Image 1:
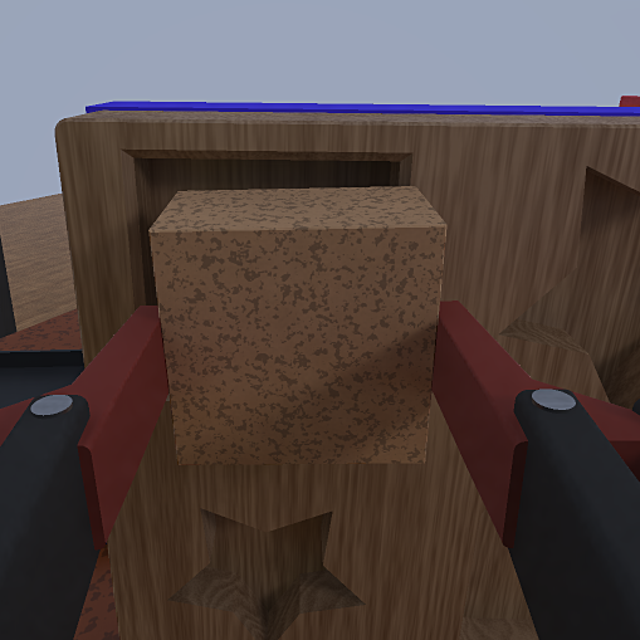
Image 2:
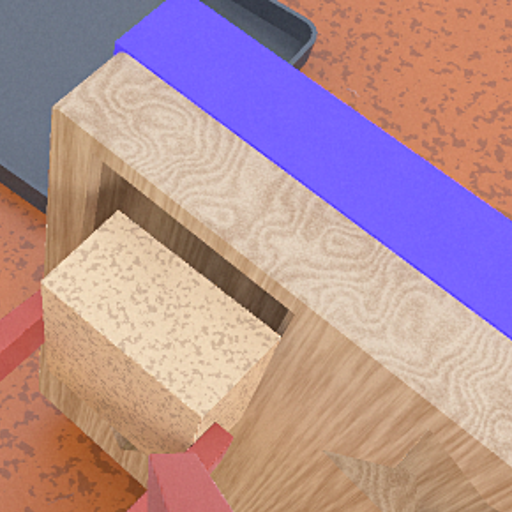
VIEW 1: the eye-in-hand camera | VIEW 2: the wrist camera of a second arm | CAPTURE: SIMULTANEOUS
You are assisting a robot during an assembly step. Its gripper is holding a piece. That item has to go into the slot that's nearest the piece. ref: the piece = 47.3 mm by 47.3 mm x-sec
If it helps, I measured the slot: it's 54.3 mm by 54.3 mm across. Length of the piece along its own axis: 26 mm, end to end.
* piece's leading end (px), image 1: [298, 295]
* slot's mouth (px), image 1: [266, 287]
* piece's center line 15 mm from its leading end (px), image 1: [298, 328]
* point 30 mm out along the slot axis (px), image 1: [258, 352]
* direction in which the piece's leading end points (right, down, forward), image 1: [0.02, -0.40, 0.92]
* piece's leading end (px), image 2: [185, 320]
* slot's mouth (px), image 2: [168, 296]
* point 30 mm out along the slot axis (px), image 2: [85, 375]
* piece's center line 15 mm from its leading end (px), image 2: [144, 360]
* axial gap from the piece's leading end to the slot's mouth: 1 mm
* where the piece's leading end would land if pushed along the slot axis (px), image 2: [188, 316]
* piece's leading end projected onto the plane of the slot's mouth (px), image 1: [298, 293]

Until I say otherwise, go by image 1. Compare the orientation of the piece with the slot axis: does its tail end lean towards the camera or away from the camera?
away

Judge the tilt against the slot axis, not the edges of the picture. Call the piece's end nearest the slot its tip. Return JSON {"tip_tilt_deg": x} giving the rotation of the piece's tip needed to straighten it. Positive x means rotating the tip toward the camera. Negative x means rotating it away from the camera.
{"tip_tilt_deg": -3}

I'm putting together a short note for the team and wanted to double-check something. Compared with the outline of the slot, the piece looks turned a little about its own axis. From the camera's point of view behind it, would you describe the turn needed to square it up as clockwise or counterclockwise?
Clockwise

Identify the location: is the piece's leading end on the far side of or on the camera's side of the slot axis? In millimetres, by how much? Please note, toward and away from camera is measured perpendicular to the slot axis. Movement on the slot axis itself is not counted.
1 mm to the far side

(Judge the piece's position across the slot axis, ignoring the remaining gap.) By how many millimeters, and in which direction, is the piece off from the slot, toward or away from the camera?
1 mm away from the camera

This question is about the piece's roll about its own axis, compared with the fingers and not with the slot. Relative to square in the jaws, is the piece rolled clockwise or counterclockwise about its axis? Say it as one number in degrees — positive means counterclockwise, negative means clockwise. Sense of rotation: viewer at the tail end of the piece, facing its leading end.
0
